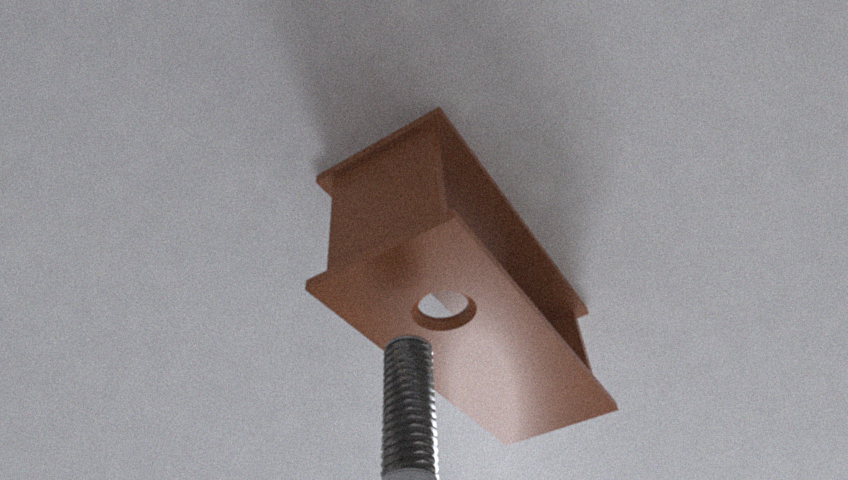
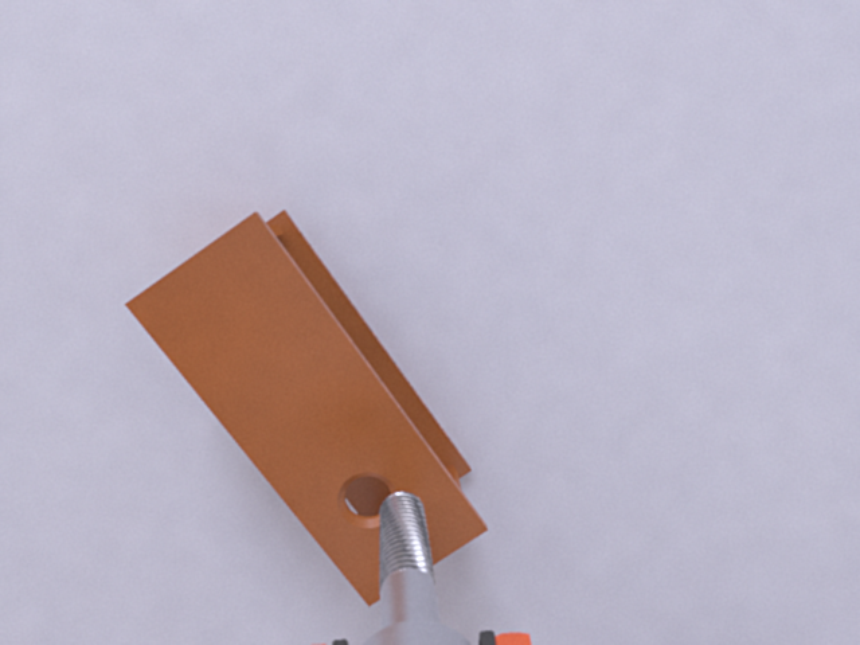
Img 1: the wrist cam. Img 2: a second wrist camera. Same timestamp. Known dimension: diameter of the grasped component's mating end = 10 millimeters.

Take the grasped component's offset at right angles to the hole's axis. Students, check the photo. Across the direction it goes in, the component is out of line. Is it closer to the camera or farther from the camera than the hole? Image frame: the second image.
Closer

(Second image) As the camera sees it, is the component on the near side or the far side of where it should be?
the near side

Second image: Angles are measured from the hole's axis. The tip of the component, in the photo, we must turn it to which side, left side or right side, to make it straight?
right

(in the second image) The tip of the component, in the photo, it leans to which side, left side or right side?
left

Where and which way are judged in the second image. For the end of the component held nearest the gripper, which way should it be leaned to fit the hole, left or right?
left

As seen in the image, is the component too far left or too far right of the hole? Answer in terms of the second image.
Too far right

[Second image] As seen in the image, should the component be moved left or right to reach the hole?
Left

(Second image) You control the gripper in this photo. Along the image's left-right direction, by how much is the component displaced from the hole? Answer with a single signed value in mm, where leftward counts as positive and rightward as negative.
-8 mm
